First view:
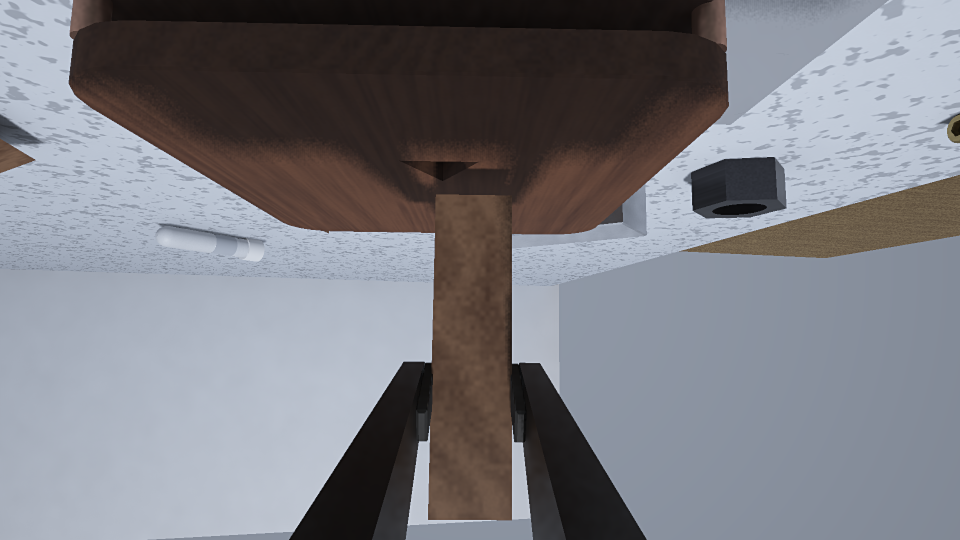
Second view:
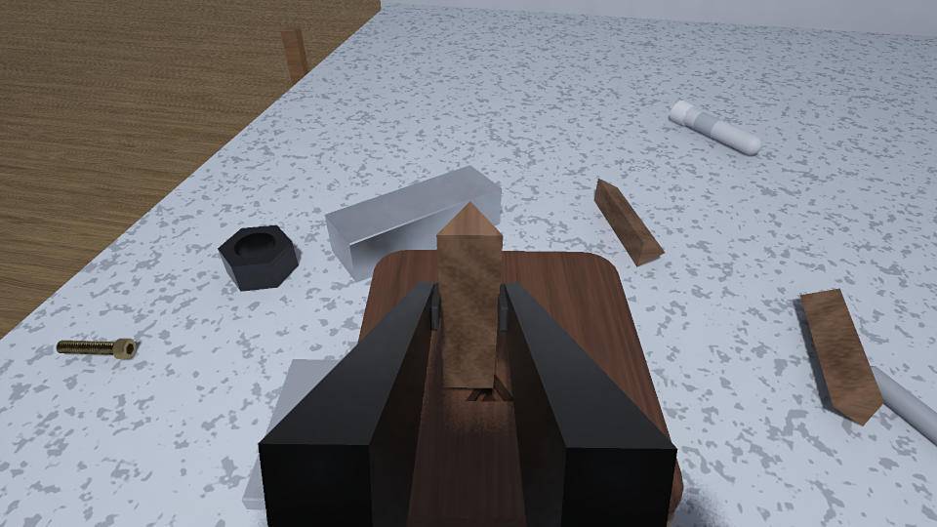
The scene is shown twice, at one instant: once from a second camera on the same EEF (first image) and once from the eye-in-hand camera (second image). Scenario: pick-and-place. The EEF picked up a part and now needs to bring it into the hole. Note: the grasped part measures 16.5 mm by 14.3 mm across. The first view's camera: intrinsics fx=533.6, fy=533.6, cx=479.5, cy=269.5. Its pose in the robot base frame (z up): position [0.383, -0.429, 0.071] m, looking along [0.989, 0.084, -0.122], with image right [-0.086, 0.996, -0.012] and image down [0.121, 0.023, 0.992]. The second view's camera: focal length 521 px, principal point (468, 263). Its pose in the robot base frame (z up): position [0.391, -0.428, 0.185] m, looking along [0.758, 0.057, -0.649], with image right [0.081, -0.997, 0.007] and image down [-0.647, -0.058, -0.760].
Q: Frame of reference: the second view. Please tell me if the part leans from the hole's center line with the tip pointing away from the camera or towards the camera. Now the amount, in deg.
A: away, 2°
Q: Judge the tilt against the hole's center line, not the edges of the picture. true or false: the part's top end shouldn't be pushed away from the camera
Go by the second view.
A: false
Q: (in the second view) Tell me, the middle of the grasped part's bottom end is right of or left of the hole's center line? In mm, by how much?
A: left, 7.7 mm
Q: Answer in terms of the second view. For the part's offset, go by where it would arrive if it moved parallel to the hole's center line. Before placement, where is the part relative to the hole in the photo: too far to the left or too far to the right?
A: It's too far to the left.
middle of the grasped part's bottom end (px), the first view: (473, 201)
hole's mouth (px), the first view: (440, 168)
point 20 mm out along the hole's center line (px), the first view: (438, 255)
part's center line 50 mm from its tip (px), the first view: (471, 431)
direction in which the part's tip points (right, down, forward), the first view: [0.01, -0.99, 0.17]
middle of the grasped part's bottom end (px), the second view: (468, 375)
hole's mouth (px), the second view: (490, 389)
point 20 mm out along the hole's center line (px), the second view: (492, 352)
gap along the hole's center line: 7.5 mm
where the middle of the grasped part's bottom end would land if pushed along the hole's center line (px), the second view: (468, 389)
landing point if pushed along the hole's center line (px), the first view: (474, 169)
